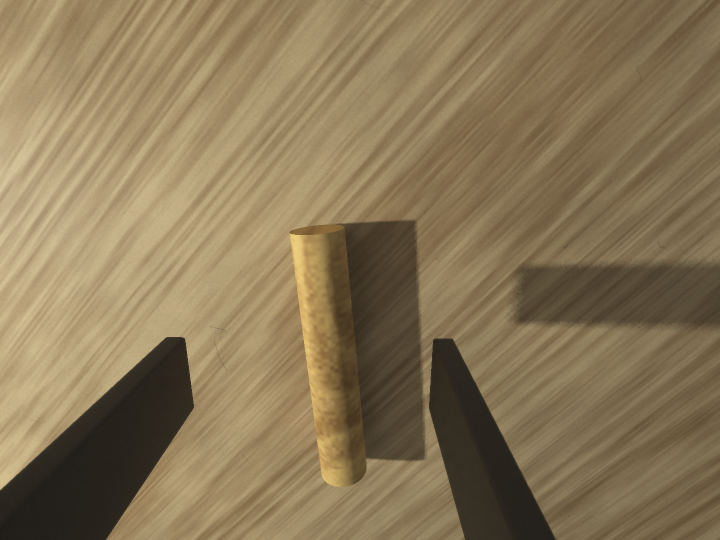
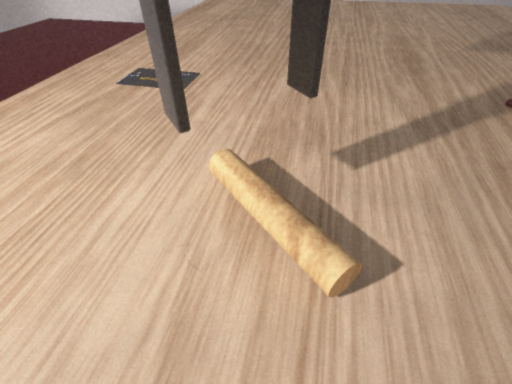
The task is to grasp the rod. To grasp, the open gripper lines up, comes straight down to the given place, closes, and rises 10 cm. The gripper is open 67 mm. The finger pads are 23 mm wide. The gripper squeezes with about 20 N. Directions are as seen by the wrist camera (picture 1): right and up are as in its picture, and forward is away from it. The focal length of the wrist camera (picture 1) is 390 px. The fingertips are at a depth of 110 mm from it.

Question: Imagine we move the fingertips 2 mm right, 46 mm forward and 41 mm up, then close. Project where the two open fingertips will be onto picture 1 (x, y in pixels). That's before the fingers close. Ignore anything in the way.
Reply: (246, 239) and (414, 240)

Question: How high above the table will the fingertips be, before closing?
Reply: 10 mm

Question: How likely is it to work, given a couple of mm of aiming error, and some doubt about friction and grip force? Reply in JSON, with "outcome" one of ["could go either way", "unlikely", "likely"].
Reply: {"outcome": "likely"}

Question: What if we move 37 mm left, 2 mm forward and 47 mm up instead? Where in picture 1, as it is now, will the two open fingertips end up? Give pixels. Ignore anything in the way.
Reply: (67, 204) and (300, 205)

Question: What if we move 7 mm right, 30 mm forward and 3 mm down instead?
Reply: (248, 358) and (435, 359)

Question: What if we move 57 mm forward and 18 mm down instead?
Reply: (249, 379) and (406, 380)

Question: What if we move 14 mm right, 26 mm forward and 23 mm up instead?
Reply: (264, 287) and (457, 288)

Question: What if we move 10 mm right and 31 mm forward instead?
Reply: (255, 349) and (441, 350)

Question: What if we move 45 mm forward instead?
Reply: (240, 342) and (409, 343)

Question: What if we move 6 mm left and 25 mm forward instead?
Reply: (205, 353) and (400, 354)
